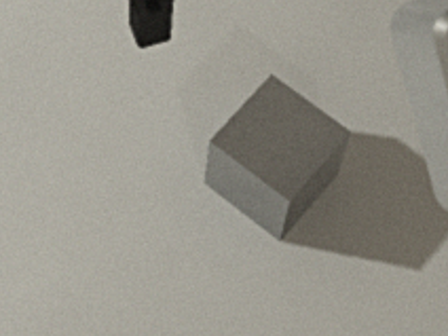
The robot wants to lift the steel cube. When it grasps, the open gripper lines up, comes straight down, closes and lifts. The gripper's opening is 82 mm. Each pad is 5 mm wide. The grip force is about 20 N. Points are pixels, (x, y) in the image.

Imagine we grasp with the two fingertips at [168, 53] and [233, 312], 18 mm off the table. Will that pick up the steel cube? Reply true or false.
false
